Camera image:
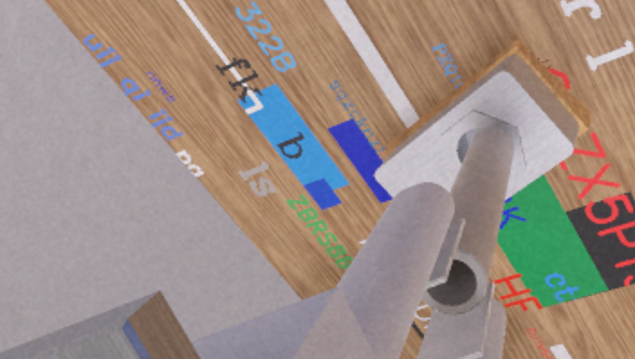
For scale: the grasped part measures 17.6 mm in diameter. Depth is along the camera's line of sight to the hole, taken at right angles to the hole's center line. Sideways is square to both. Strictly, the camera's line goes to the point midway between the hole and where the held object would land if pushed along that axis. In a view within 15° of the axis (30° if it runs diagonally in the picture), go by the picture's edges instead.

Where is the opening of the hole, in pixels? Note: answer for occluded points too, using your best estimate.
[483, 153]
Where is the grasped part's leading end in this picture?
[492, 148]
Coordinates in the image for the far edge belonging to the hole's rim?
[472, 173]
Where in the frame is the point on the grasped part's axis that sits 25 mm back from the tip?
[486, 168]
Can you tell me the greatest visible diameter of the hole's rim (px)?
55
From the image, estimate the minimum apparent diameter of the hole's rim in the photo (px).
47
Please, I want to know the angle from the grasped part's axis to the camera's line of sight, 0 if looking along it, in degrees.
17
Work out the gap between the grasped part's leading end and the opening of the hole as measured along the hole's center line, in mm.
2.2
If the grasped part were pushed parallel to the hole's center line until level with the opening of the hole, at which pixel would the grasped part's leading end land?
[493, 146]
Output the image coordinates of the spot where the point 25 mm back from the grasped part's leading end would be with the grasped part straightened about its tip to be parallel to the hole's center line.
[476, 178]
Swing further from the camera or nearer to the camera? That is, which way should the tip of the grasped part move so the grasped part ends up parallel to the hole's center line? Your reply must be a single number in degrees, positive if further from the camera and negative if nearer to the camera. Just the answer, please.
-13
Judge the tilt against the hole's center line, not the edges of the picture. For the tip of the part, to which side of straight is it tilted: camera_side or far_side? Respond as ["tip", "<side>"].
["tip", "far_side"]
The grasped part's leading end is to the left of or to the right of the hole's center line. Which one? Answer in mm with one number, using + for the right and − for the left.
2.4
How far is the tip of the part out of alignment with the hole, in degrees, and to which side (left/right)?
3 degrees, left
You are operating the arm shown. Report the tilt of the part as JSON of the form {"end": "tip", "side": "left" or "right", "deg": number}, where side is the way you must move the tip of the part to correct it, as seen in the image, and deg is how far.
{"end": "tip", "side": "right", "deg": 3}
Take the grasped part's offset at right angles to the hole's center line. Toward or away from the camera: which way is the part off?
Toward the camera
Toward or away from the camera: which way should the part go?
Away from the camera
